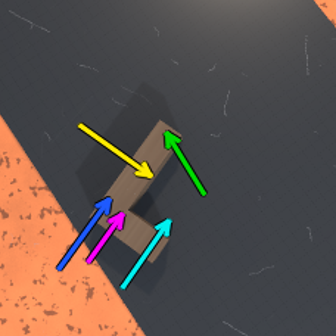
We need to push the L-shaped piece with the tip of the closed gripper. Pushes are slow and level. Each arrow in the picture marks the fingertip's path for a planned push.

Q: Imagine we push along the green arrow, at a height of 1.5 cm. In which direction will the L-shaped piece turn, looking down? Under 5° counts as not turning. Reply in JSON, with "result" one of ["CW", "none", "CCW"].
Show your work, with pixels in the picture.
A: The push goes from [203, 193] to [167, 133].
In the picture, it goes mostly up.
The center of mass is at [139, 193].
The push's line passes right of the center of mass.
Pushing up, right of the center of mass, turns it counterclockwise.
Answer: {"result": "CCW"}
